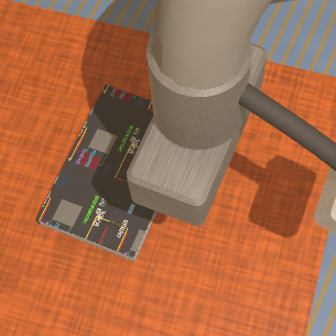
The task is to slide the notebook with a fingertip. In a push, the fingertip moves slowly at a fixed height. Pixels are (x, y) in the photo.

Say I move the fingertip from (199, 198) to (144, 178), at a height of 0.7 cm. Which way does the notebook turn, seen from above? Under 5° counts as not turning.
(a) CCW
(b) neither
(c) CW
b
